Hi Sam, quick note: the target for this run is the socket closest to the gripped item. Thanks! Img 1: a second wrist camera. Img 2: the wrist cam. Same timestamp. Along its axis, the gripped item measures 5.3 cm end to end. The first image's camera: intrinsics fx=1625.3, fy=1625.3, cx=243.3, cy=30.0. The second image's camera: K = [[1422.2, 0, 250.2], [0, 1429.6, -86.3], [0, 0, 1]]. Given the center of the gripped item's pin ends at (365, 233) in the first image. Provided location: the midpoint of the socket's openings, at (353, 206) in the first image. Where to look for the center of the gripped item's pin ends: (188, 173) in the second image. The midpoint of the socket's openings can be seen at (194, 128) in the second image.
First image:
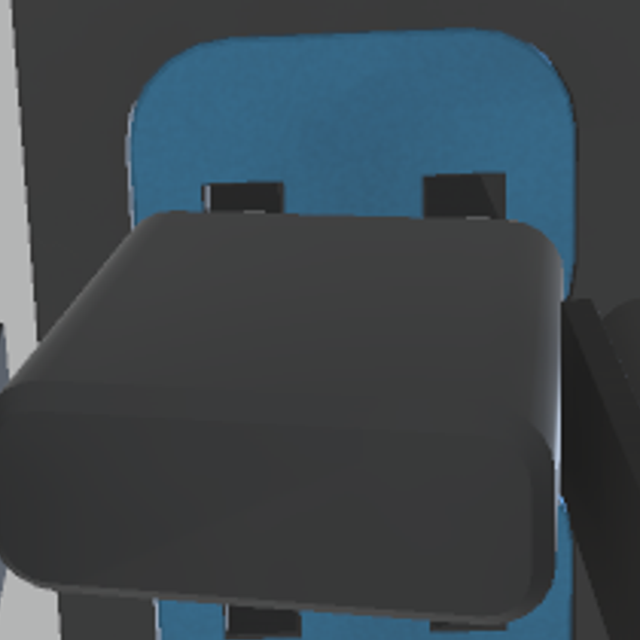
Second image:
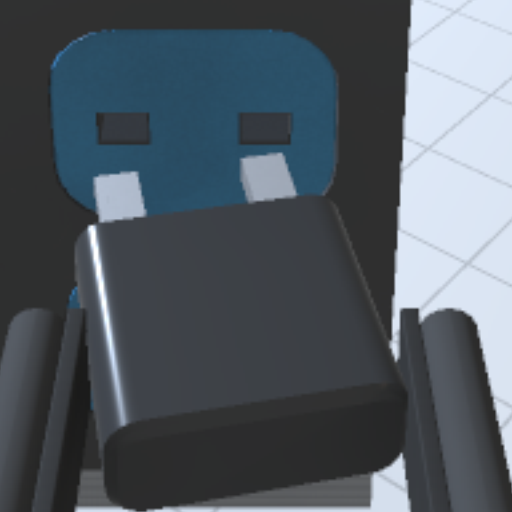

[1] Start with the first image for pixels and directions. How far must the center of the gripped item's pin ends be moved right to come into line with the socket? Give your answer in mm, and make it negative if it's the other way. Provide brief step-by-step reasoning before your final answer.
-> Tip at (365, 233), socket at (353, 206)
Gap along the axis ≈ 10.1 mm
Pushed straight in, it lands at (357, 197)
Its miss has a component of 5.6 px right
Scale that way ≈ 10.03 px/mm
Offset = 5.6 / 10.03 = 0.6 mm
Answer: -0.6
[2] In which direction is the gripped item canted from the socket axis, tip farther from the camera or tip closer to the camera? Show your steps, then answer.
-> Tip at (365, 233)
50 mm back along its center line: (263, 490)
If it were straight, that would be at (421, 512)
The difference has a component of 41.7 px closer to the camera
At about 14.14 px/mm, that's 41.7 / 14.14 = 2.9 mm
Its back end leans asin(2.9 / 50) = 3° that way, so its tip points farther from the camera
Answer: farther
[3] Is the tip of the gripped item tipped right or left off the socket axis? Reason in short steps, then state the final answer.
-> Tip at (365, 233)
50 mm back along its center line: (263, 490)
If it were straight, that would be at (421, 512)
The difference has a component of 150.9 px left
At about 15.6 px/mm, that's 150.9 / 15.6 = 9.7 mm
Its back end leans asin(9.7 / 50) = 11° that way, so its tip points right
Answer: right
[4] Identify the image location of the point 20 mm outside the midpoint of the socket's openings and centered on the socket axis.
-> (368, 283)
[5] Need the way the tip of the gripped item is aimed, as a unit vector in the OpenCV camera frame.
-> [0.20, -0.21, 0.96]
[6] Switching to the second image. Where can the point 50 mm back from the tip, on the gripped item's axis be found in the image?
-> (257, 437)
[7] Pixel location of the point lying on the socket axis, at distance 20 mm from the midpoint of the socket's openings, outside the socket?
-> (189, 211)
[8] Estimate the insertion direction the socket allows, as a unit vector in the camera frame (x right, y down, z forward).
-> [0.00, -0.46, 0.89]
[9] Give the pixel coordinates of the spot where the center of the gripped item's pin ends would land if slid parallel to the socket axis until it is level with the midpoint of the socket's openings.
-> (191, 133)
